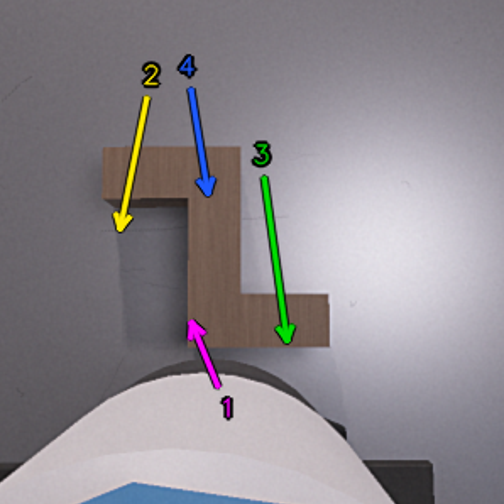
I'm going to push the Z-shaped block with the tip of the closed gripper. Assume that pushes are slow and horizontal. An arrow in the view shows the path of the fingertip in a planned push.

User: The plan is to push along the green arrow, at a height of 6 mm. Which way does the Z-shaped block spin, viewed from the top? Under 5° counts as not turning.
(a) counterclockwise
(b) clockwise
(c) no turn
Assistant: b
